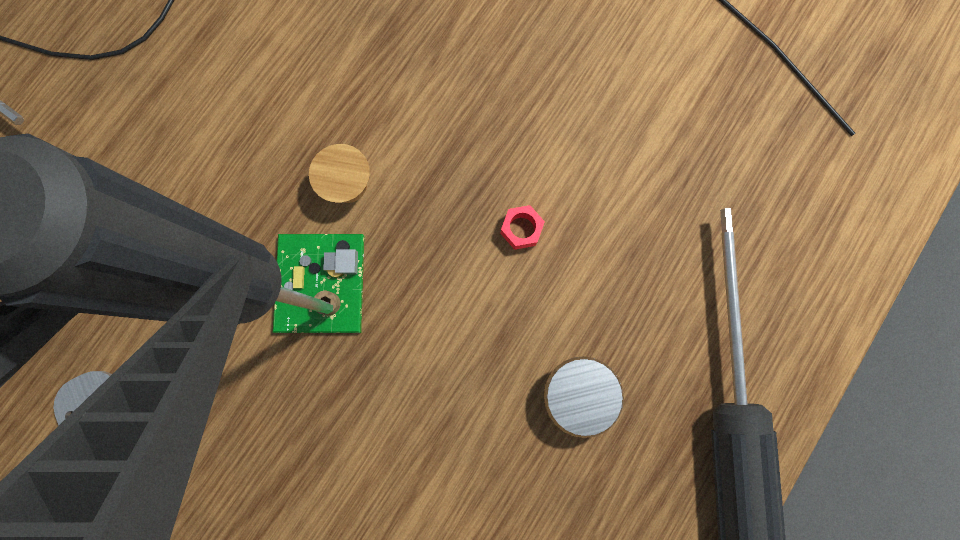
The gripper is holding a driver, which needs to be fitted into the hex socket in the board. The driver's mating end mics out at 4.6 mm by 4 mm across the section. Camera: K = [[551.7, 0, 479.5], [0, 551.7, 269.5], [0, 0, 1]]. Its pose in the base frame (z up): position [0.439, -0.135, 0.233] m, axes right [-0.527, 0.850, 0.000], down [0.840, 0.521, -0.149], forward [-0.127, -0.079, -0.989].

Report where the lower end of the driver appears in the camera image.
(328, 308)

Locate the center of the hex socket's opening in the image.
(324, 302)

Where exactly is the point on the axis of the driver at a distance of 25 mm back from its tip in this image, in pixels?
(309, 302)

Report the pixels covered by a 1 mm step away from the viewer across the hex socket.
2.4

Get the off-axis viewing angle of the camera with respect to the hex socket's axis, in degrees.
17

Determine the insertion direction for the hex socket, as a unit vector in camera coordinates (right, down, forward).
[0.00, 0.15, 0.99]

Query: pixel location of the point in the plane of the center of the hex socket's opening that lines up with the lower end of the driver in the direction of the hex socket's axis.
(329, 308)

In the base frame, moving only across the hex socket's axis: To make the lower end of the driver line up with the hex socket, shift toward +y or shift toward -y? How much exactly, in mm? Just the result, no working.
3.1 mm -y

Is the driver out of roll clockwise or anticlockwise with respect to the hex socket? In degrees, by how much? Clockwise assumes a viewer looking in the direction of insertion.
0°

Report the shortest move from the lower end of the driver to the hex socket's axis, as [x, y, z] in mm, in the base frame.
[-1.0, -3.1, 0.0]

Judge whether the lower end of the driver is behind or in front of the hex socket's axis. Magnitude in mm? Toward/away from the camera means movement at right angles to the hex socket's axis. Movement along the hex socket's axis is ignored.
2.7 mm in front

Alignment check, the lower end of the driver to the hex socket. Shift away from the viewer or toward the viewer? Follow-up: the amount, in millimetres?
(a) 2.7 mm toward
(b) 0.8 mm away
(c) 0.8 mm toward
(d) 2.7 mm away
d

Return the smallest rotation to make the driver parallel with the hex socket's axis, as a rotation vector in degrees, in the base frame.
[0, 0, 0]

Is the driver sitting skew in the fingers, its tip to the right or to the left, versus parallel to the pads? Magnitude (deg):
0°

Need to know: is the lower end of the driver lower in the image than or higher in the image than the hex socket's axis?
Lower

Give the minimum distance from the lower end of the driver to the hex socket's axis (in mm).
3.2
